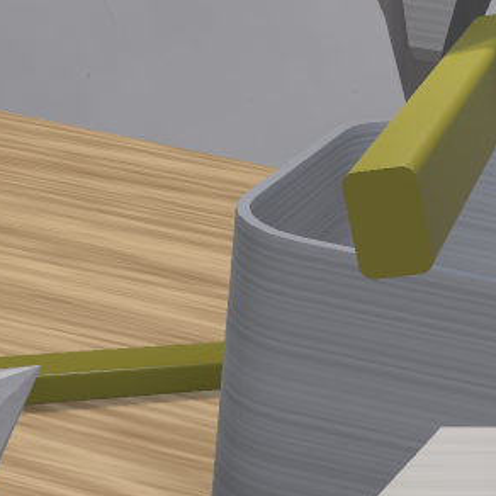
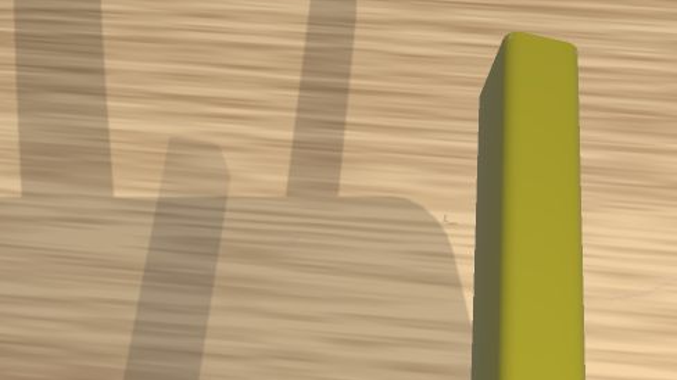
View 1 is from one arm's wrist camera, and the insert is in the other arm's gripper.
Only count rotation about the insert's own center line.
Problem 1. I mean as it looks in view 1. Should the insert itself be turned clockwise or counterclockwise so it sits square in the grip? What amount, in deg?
17° clockwise
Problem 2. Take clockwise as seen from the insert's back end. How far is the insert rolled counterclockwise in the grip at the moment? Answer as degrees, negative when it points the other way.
-17
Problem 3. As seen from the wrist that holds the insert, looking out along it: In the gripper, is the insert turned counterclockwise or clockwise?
Clockwise
